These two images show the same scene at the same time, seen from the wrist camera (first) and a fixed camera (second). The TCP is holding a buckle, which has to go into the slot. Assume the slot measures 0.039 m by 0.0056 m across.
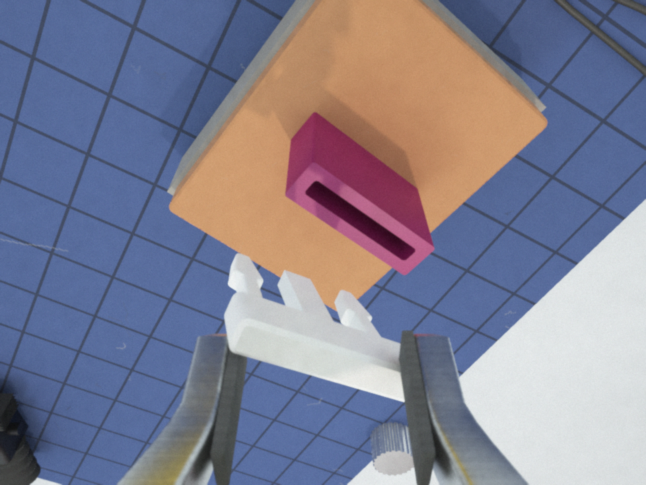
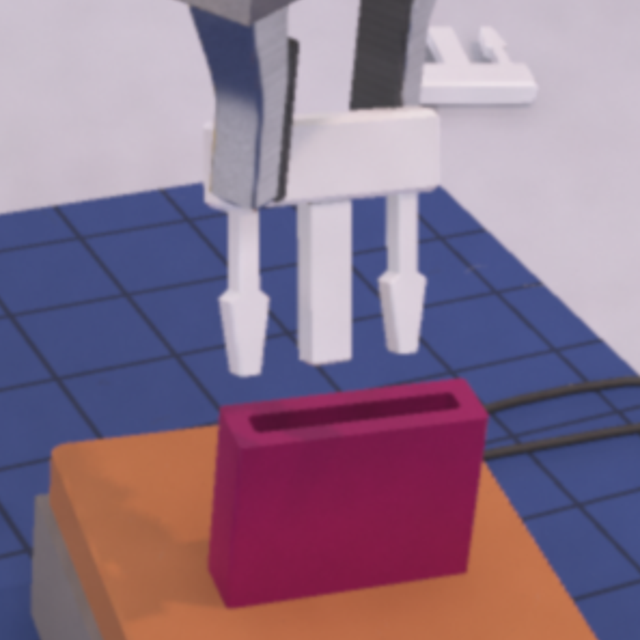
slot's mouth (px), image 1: (362, 222)
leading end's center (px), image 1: (293, 281)
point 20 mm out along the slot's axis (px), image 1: (366, 264)
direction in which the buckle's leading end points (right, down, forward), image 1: [-0.24, -0.33, 0.91]
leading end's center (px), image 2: (325, 361)
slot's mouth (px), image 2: (356, 412)
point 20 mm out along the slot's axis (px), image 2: (366, 317)
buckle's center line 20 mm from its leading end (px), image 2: (324, 245)
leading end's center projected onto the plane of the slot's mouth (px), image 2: (314, 468)
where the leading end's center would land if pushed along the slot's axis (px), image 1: (296, 234)
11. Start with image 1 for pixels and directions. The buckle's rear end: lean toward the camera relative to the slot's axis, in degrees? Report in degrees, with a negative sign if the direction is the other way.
+15
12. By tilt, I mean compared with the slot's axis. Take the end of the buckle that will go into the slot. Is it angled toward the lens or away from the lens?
Away from the lens
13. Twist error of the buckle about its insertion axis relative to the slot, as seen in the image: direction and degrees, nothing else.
counterclockwise 11°
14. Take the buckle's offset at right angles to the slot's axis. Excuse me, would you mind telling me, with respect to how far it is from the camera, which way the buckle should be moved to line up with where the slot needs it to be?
Nearer the camera
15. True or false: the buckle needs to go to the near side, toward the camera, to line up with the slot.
True
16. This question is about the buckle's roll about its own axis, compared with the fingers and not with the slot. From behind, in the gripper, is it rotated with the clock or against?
with
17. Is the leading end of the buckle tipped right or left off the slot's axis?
left
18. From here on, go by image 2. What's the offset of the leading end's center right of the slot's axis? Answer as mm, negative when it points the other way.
-6
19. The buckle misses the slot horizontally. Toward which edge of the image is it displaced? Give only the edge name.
left
